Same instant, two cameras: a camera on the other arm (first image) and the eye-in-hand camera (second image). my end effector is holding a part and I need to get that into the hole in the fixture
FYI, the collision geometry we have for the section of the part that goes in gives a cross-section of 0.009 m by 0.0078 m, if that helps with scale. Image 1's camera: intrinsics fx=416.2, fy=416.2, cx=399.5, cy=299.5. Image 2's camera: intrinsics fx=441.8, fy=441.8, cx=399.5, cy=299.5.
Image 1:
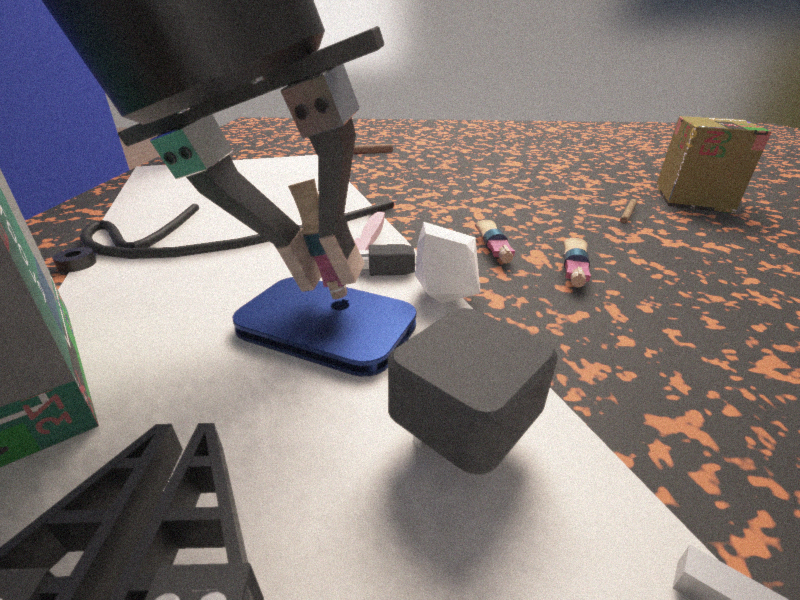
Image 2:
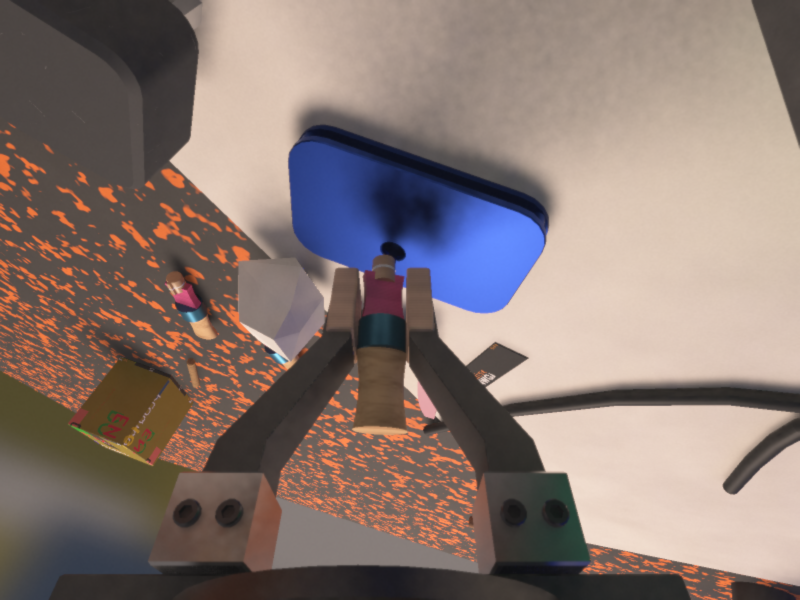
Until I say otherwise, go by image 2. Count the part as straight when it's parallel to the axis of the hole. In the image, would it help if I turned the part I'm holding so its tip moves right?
Yes
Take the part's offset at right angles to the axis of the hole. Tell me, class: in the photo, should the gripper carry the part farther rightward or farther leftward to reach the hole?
It should carry it farther rightward.
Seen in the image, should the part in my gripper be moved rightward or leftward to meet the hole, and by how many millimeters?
Rightward, 1 mm
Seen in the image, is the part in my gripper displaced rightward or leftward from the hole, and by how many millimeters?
Leftward, 1 mm
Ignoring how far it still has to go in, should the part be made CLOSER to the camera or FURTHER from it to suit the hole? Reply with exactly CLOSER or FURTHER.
FURTHER
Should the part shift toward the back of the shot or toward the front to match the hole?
Toward the back
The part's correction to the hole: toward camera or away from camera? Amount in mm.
Away from camera, 1 mm.
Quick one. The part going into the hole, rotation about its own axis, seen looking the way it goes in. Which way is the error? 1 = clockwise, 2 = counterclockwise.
1
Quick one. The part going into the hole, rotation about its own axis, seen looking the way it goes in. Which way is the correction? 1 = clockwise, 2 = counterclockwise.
2
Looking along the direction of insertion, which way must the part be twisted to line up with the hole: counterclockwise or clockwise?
counterclockwise
